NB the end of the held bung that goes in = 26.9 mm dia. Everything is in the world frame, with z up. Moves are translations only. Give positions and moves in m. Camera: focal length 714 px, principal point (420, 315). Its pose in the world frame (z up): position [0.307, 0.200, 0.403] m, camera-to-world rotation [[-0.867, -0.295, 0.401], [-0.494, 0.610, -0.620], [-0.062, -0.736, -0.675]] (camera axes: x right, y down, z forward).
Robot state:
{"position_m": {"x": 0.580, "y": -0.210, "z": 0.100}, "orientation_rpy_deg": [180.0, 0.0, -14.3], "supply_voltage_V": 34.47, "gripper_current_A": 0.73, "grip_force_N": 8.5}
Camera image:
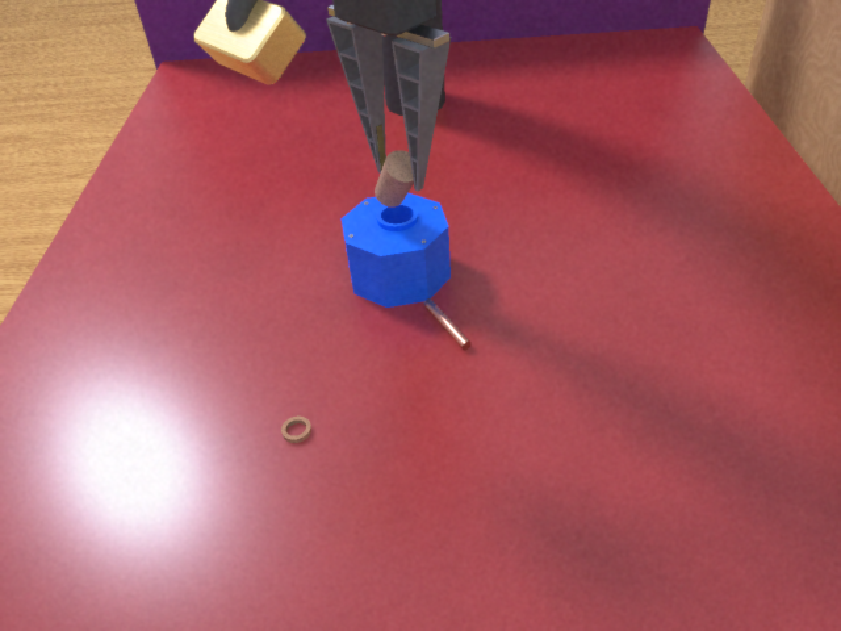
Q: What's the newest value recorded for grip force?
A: 8.5 N
